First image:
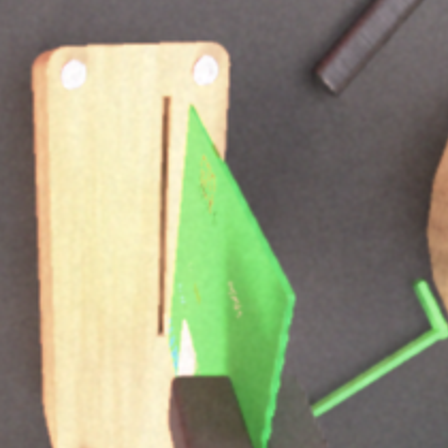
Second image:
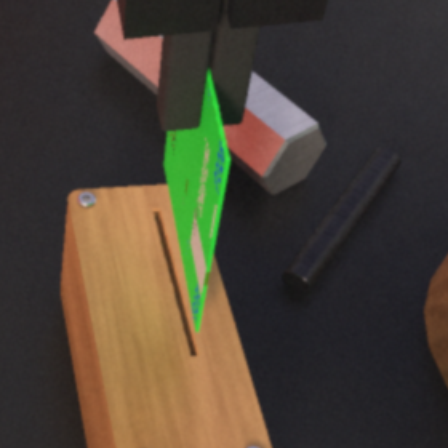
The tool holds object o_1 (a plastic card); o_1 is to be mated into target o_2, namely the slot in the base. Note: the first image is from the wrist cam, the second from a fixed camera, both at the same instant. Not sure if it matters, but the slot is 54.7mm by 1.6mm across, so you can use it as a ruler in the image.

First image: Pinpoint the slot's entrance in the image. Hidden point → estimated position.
(164, 222)
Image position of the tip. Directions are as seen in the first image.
(178, 232)
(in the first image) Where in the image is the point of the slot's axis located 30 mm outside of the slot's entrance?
(196, 246)
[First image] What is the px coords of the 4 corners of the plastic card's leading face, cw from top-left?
(187, 110), (192, 110), (171, 335), (167, 335)
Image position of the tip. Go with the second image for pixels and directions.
(180, 244)
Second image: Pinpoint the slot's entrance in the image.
(174, 278)
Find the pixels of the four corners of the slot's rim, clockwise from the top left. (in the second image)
(154, 211), (159, 211), (196, 352), (191, 352)
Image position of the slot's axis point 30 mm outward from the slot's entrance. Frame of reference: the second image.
(187, 206)
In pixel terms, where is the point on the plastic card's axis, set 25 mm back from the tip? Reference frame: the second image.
(186, 199)
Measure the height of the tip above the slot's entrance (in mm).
14.3
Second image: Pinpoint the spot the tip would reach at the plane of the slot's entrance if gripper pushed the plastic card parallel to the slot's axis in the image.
(174, 278)
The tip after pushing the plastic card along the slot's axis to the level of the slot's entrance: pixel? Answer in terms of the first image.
(164, 221)
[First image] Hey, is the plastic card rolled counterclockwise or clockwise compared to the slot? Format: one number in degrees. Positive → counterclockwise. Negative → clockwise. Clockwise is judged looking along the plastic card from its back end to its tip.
-1
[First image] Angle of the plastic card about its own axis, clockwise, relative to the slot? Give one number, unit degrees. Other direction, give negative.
1
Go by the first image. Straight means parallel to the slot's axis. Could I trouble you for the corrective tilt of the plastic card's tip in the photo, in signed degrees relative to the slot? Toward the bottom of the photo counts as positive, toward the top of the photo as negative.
+12°
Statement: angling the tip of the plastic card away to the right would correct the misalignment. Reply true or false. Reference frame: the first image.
false
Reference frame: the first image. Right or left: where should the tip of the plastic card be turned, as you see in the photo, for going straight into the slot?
left
